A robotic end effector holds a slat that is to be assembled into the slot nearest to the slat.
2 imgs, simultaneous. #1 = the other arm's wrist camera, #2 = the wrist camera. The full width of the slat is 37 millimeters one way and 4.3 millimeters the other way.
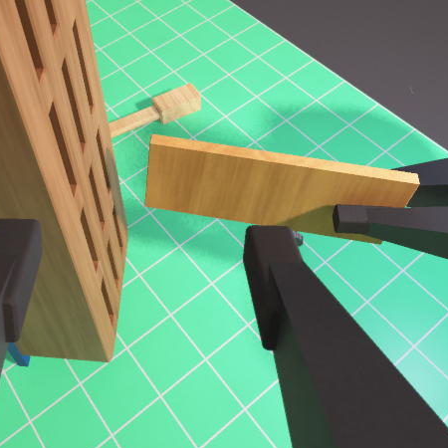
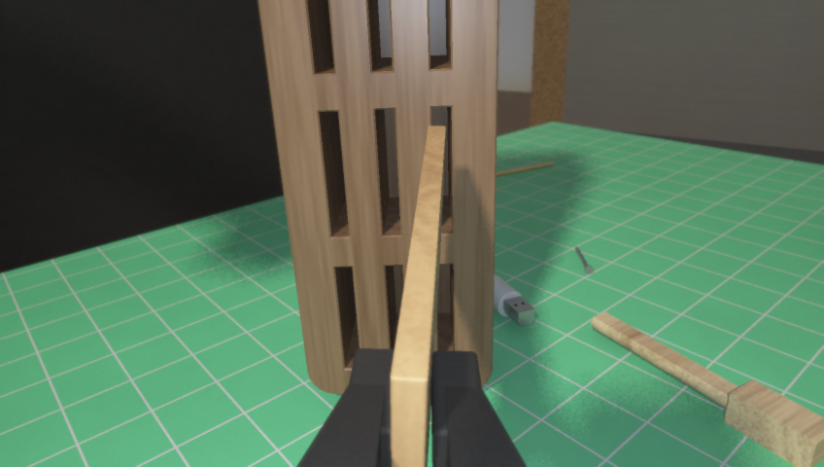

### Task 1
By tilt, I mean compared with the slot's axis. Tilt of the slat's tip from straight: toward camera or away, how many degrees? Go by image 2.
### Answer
Toward, 6°

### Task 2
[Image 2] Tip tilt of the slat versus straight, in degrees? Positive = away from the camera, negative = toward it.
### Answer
-6°

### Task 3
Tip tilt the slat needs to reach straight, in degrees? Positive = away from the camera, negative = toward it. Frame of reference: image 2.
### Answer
+6°

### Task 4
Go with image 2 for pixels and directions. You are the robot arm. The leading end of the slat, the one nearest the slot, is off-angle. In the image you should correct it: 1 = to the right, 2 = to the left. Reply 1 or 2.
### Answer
2

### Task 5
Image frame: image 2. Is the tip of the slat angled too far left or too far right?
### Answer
Too far right

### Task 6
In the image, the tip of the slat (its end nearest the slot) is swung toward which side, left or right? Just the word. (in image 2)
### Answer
right

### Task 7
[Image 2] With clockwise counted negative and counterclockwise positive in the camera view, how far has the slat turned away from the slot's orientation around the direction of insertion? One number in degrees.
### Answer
-3°

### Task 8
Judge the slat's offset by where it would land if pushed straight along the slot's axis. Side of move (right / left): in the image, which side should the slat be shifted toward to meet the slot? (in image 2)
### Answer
Right

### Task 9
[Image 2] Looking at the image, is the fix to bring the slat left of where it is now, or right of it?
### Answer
The fix is to bring it right.
